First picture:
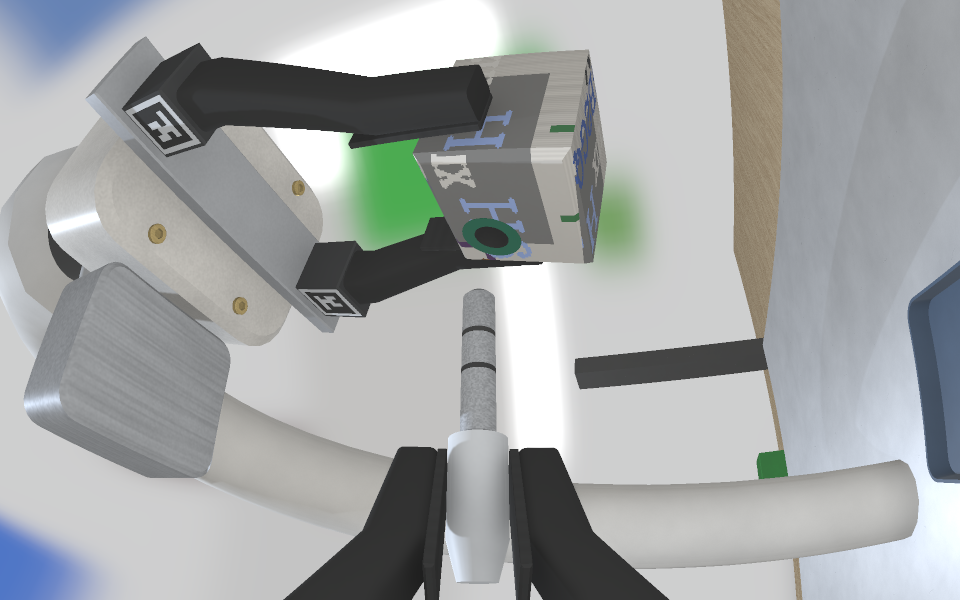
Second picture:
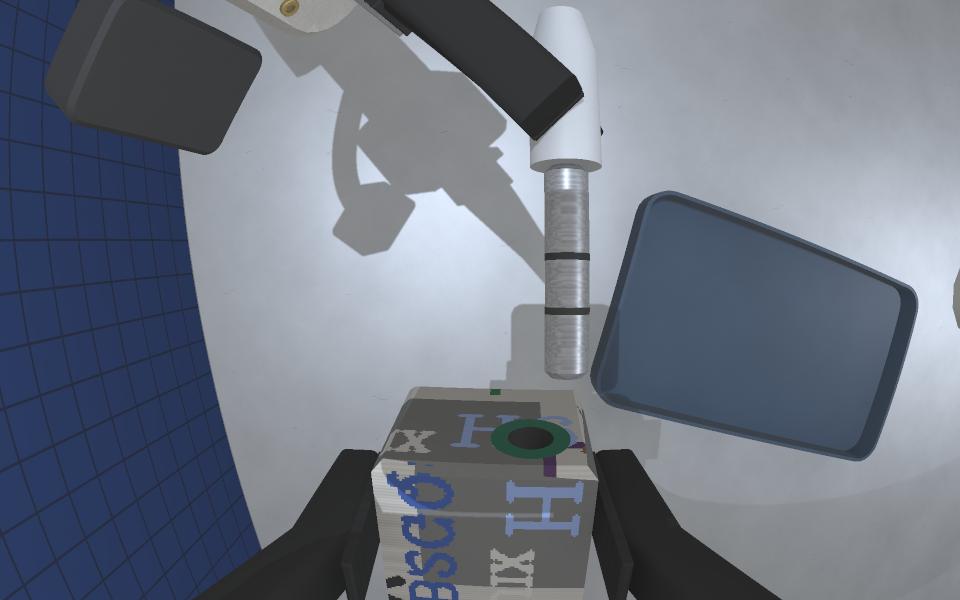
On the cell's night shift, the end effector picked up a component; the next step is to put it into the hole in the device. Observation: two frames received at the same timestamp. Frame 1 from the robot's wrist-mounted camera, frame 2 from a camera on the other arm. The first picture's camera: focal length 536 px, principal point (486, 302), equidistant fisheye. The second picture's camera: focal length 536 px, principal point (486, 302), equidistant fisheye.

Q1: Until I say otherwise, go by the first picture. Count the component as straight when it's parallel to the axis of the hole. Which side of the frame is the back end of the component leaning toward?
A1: Right

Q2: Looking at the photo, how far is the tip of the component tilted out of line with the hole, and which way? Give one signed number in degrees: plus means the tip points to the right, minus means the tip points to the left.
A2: -12°

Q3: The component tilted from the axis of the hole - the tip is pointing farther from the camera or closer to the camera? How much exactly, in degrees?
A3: 7 degrees farther

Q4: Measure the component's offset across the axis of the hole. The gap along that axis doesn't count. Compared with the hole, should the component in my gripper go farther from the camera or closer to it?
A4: It should go closer to the camera.
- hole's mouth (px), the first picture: (491, 237)
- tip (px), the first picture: (479, 294)
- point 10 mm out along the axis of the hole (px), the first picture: (480, 278)
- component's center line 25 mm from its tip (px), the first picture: (478, 412)
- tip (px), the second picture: (566, 377)
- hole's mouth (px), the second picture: (530, 437)
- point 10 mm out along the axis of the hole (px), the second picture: (532, 378)
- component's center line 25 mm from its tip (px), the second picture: (566, 201)
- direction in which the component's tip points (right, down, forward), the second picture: [0.00, 1.00, 0.02]
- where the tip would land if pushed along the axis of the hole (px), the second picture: (562, 442)
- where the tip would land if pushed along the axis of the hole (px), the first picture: (491, 251)

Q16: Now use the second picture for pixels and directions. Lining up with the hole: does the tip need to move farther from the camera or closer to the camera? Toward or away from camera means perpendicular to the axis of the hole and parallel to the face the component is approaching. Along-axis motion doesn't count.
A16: farther

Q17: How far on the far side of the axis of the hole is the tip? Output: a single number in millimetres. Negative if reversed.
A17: -1
